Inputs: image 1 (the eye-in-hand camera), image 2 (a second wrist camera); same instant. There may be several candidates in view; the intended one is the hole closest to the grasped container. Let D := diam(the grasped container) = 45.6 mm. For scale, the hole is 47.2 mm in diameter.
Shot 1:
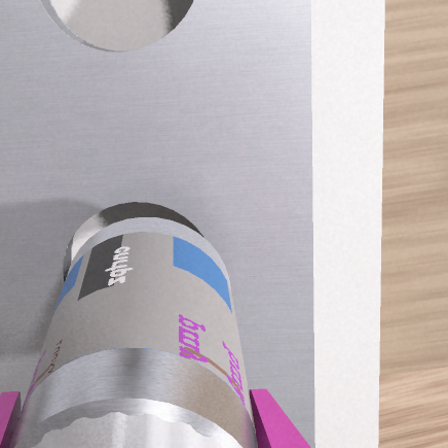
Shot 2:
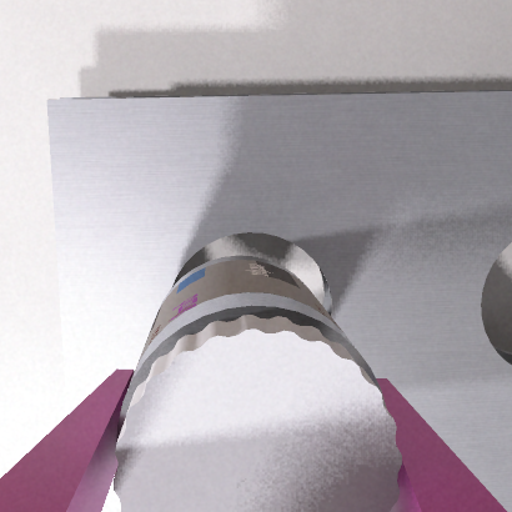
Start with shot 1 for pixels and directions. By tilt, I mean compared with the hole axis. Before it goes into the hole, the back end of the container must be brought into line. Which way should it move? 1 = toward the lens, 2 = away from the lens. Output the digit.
1
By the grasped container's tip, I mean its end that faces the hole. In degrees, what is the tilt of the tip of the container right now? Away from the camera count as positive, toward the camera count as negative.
-6°
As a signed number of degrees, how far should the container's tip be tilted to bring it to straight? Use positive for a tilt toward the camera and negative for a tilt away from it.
-6°
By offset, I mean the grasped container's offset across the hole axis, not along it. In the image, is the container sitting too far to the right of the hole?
Yes
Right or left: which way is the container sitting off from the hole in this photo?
right
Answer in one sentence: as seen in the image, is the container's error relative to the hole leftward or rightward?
Its error is rightward.
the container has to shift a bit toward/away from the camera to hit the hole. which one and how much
away, 2.7 mm
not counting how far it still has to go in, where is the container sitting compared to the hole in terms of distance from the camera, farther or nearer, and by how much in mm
nearer, 2.7 mm
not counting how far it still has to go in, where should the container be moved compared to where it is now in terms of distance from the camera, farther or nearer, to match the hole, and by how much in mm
farther, 2.7 mm
